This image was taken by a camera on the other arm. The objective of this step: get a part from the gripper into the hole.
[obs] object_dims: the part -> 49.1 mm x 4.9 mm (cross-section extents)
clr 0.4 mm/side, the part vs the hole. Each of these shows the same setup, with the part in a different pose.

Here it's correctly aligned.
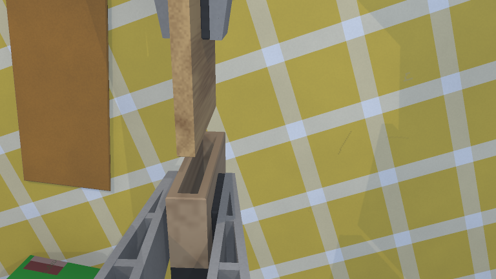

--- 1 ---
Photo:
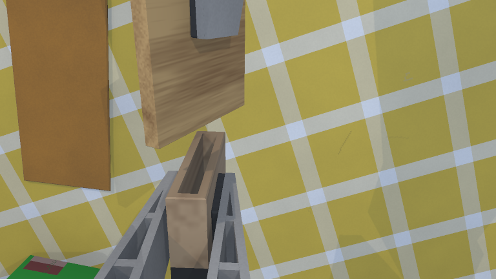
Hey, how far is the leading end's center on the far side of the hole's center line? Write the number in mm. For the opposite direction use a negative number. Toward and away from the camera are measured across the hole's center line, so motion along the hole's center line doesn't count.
+6.2
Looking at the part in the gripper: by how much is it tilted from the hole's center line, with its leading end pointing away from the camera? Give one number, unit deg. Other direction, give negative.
+2
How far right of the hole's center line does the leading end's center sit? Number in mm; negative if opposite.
+0.6
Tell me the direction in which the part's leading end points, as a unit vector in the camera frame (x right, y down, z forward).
[-0.03, 0.89, 0.46]
